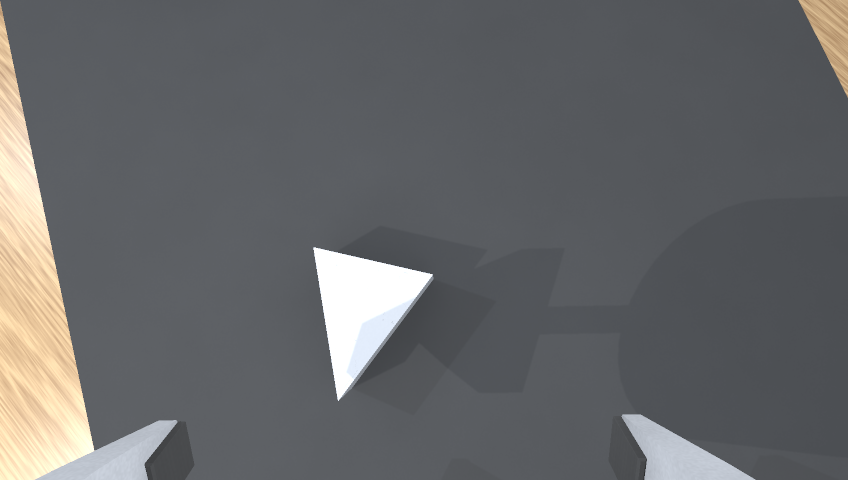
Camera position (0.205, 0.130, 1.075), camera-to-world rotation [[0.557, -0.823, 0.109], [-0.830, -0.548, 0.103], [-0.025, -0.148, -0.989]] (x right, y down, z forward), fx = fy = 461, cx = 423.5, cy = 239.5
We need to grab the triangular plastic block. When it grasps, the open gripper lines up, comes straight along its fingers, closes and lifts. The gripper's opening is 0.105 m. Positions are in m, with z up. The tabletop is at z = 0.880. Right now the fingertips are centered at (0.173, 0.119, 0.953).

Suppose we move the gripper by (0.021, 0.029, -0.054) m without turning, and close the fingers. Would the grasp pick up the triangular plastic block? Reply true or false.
true

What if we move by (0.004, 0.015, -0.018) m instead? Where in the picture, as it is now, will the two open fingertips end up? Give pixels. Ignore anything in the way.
(191, 384) and (549, 379)

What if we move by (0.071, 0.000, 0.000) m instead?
(352, 213) and (747, 204)
